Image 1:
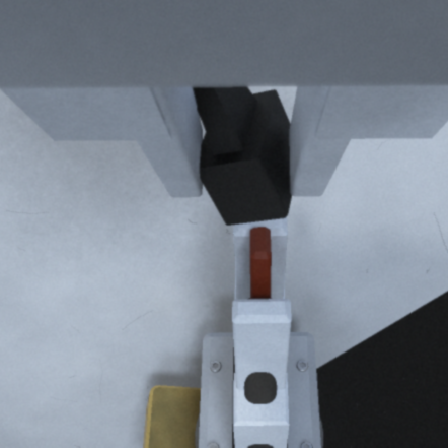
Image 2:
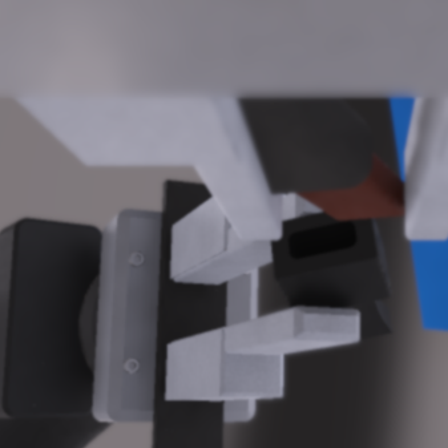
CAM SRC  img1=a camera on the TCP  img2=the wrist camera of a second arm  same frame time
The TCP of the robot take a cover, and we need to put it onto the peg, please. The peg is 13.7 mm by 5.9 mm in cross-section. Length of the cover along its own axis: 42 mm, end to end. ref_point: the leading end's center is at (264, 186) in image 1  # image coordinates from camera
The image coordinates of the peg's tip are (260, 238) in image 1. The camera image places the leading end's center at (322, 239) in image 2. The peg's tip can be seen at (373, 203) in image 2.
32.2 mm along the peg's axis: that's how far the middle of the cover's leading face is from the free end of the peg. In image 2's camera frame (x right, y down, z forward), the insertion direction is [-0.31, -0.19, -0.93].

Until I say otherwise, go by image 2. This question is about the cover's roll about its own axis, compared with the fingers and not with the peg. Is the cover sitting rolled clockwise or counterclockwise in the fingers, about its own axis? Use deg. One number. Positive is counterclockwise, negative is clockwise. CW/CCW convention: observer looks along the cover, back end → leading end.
-11.7

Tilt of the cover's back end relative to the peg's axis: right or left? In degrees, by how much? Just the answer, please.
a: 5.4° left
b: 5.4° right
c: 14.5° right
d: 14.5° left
a

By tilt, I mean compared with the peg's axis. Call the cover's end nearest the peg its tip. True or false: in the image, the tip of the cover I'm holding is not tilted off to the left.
True

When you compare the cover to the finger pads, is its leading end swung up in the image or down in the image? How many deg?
up, 20.6°

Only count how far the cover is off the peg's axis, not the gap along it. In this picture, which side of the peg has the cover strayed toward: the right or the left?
It has strayed toward the left.

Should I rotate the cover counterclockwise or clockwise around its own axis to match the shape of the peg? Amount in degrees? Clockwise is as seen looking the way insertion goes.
counterclockwise, 12.8°

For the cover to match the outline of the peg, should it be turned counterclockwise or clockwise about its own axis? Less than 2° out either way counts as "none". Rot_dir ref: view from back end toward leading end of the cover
counterclockwise

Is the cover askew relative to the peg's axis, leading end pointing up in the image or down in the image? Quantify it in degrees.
up, 20.6°
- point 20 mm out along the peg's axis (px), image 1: (260, 179)
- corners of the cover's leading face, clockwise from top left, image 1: (244, 157), (302, 148), (288, 219), (224, 227)
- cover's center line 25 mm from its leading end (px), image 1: (222, 99)
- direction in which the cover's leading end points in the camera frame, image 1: [0.36, 0.70, 0.62]
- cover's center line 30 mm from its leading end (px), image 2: (350, 304)
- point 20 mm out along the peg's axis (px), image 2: (402, 225)
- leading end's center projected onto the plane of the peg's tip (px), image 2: (261, 207)
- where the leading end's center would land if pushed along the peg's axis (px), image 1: (264, 291)

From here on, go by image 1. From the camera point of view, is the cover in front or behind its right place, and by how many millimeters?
In front, 20.8 mm

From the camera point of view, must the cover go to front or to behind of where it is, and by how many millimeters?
To behind, 20.8 mm
